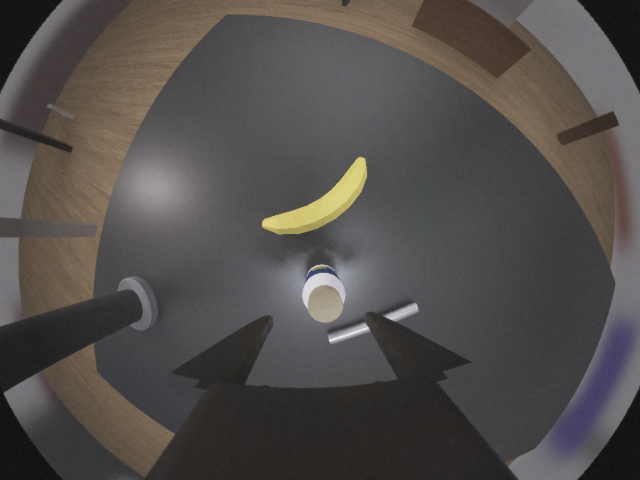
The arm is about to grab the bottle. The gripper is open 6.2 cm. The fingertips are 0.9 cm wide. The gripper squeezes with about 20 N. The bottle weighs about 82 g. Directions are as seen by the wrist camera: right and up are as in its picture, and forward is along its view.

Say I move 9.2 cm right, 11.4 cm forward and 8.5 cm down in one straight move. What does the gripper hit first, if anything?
Nothing
